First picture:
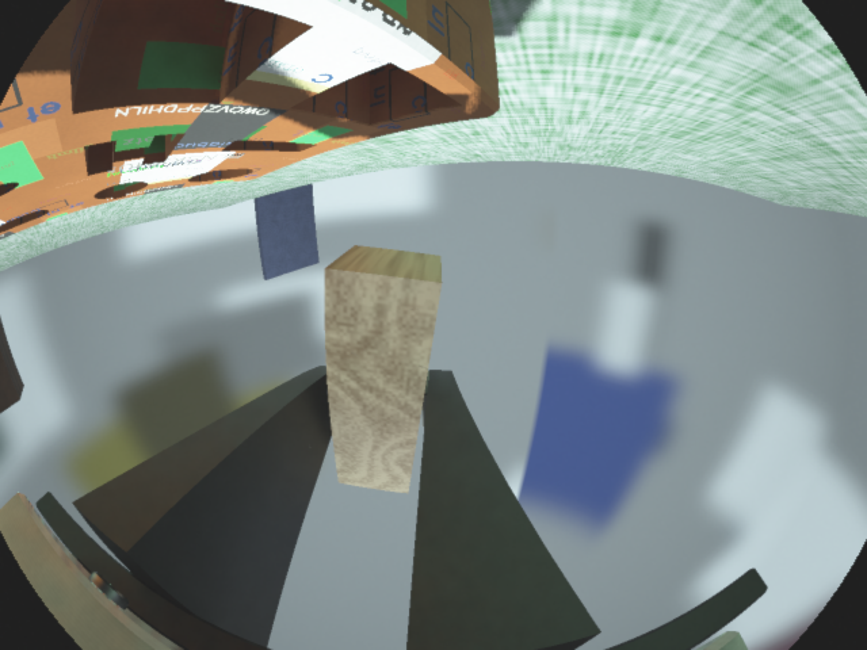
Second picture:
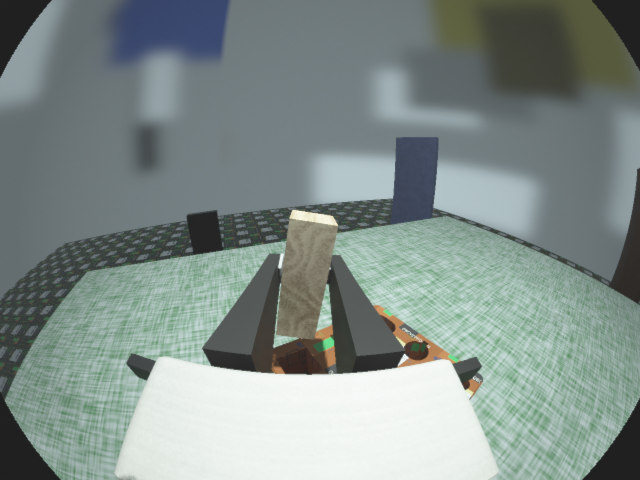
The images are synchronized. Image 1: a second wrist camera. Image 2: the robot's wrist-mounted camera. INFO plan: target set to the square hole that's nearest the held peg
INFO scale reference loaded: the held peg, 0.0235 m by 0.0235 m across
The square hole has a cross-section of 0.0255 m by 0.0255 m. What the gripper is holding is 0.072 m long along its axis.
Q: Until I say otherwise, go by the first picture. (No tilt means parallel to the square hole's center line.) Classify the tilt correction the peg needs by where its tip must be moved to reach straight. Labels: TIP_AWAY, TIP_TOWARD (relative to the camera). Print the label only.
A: TIP_AWAY
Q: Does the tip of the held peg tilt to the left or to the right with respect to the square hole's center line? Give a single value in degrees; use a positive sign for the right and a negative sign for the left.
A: 9
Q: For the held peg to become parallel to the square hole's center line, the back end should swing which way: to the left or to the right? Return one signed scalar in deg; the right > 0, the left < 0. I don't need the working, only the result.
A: 9
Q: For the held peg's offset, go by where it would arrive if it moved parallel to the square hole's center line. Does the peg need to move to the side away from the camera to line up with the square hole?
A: No
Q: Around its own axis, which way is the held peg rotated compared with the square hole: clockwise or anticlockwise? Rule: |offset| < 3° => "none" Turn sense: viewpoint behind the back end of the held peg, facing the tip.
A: clockwise
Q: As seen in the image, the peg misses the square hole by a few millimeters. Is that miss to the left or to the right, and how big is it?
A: To the right, 1 mm
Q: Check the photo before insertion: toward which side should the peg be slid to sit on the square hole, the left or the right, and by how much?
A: The left, 1 mm
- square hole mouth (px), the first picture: [377, 102]
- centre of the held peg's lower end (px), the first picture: [390, 260]
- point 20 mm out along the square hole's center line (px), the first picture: [380, 193]
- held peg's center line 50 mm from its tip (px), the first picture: [379, 420]
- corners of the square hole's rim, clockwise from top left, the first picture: [289, 109], [390, 63], [460, 105], [370, 125]
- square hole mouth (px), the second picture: [299, 364]
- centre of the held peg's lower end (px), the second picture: [295, 325]
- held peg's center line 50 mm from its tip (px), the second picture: [306, 255]
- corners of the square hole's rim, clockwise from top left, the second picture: [276, 359], [306, 347], [323, 369], [291, 383]
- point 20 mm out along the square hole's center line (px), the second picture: [297, 347]
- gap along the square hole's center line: 35 mm
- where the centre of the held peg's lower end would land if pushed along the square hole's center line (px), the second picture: [299, 358]
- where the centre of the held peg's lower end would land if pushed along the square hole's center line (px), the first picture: [384, 111]
